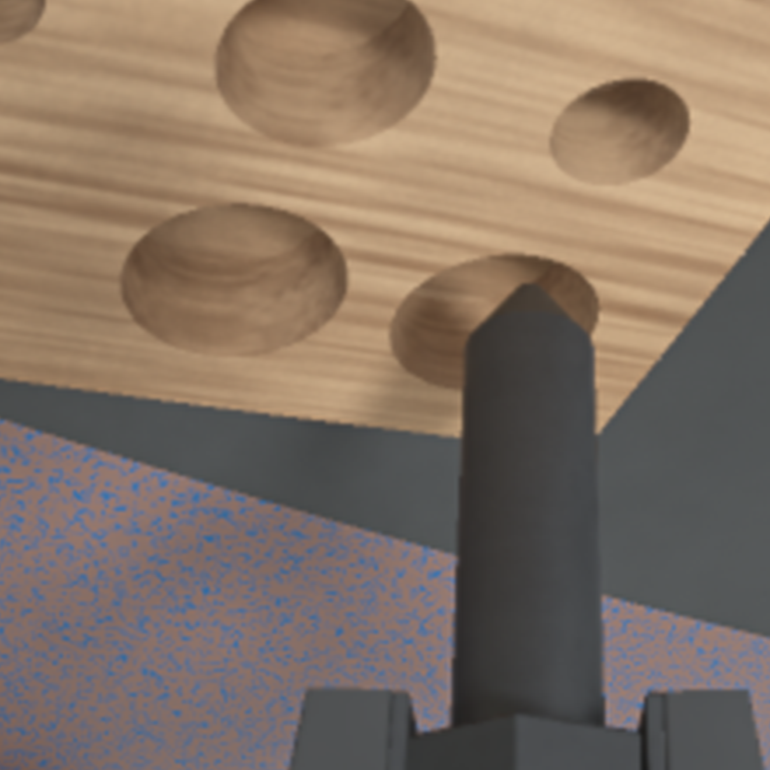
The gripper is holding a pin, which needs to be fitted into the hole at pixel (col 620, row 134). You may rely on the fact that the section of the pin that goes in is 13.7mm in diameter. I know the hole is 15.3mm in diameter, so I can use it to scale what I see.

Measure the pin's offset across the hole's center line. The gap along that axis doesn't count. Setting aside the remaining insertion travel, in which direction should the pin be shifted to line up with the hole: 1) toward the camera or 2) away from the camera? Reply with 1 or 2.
1
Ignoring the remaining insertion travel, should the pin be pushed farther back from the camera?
No.
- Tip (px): (529, 291)
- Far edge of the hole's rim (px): (631, 182)
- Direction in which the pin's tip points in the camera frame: [0.02, -0.80, 0.60]
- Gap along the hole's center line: 7.0 mm
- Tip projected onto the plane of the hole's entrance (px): (518, 244)
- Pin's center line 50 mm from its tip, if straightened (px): (627, 718)
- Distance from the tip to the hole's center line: 18.8 mm
